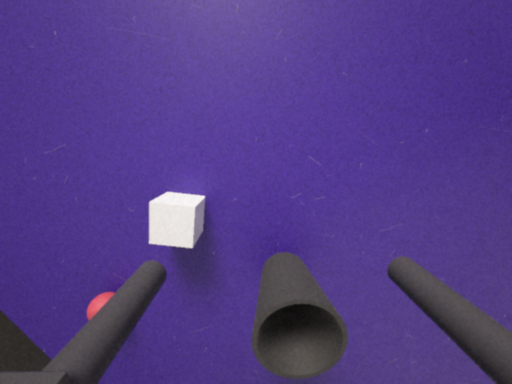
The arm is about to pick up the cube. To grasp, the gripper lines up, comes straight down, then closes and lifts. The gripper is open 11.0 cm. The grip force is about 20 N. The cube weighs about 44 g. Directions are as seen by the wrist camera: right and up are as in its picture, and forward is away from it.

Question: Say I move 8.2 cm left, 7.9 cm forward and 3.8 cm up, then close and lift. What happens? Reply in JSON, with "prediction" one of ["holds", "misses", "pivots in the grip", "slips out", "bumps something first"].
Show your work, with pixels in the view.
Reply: Open fingertips: (111, 193) and (236, 191)
Their height above the table: 2.1 cm
Way in: clear.
The fingers overlap it by 1.5 cm from their tips.
They meet a corner or a slope.
That's too steep for friction to hold.
Answer: {"prediction": "slips out"}

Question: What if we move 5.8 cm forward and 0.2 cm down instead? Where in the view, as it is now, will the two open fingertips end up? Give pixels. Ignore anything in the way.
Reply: (198, 246) and (340, 244)

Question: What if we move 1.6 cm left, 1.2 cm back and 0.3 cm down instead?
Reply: (122, 287) and (366, 283)

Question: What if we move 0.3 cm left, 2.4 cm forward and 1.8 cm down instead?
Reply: (179, 286) and (357, 283)

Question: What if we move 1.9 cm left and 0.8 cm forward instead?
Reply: (138, 266) and (341, 262)
